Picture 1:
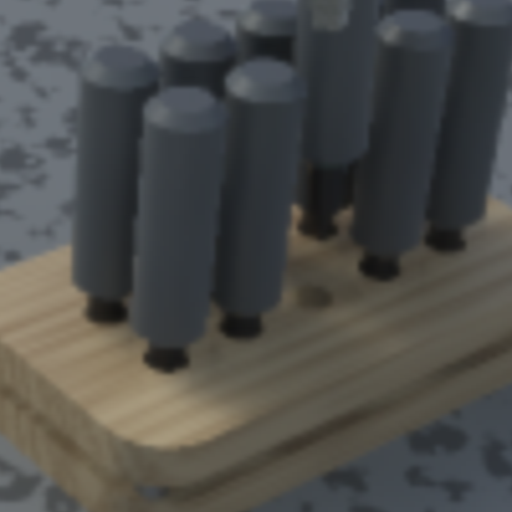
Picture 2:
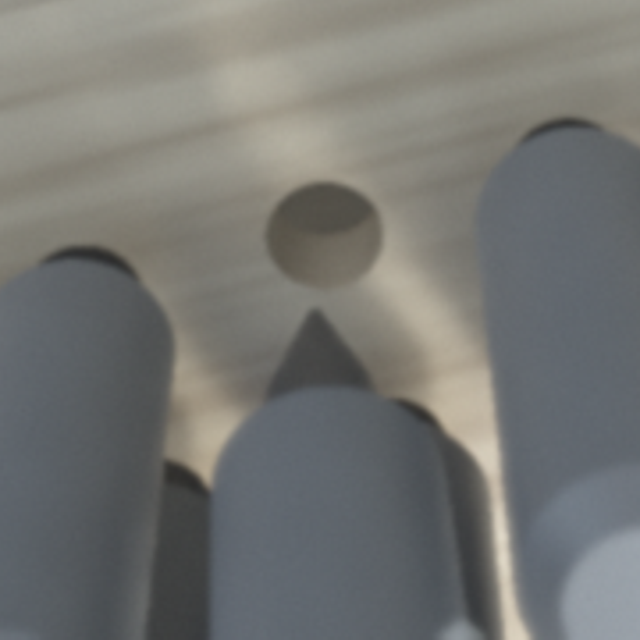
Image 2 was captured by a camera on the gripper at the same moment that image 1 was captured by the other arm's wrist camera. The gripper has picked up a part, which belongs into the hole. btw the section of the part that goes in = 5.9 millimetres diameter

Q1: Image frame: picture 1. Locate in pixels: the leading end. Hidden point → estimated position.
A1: [323, 241]

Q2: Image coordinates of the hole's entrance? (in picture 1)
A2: [311, 297]

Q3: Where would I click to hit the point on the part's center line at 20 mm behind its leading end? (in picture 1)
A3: [330, 128]

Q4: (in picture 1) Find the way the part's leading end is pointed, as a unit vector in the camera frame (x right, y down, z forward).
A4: [0.03, 0.82, 0.57]

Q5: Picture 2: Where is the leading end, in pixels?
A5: [315, 315]

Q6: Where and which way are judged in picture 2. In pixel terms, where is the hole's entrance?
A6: [325, 235]

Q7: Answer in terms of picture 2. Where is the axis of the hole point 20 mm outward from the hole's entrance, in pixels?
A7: [323, 404]

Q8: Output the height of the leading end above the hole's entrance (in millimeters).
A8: 10.9

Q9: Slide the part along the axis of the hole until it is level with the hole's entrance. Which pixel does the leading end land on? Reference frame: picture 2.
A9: [316, 228]

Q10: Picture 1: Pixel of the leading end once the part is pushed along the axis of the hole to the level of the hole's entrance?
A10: [315, 298]

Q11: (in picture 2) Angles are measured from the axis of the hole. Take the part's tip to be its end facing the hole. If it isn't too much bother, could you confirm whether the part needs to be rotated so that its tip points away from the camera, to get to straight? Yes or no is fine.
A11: Yes

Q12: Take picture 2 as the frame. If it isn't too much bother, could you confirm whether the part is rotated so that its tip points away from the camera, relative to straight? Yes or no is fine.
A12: No

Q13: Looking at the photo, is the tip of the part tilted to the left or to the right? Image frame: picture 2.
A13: To the left.

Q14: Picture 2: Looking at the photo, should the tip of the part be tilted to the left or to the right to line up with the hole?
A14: To the right.
